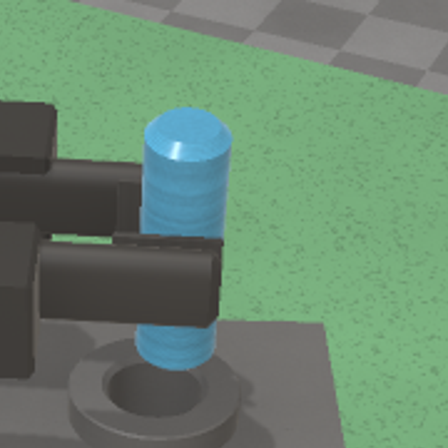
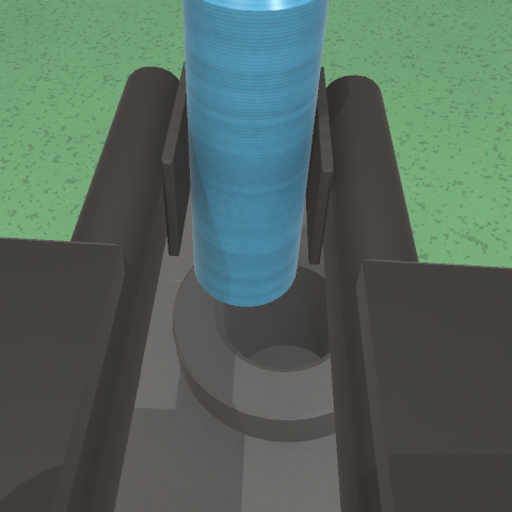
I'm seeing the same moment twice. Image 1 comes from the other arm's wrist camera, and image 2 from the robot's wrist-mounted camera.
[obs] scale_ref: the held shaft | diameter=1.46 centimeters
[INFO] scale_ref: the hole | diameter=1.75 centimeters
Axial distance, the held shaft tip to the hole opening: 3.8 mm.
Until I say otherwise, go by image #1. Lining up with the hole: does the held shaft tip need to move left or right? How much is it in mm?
left, 3.3 mm
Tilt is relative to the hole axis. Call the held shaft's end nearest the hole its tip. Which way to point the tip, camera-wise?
Toward the camera.
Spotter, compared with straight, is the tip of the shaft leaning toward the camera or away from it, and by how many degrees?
Away from the camera, 5°
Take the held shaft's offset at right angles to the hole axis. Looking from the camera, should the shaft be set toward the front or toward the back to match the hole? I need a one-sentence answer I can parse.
It should be set toward the front.
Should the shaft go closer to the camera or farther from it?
Closer
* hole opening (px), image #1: [155, 385]
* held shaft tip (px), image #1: [174, 352]
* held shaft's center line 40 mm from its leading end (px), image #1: [186, 164]
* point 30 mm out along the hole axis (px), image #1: [163, 241]
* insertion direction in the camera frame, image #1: [-0.05, 0.71, 0.70]
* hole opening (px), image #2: [282, 308]
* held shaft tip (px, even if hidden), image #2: [244, 272]
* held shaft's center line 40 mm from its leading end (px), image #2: [253, 25]
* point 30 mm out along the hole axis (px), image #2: [276, 145]
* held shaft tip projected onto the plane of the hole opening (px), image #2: [246, 288]
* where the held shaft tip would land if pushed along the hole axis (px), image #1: [173, 369]
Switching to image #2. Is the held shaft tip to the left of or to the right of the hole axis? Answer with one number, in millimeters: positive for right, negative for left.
-5.1
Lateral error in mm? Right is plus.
-5.1 mm
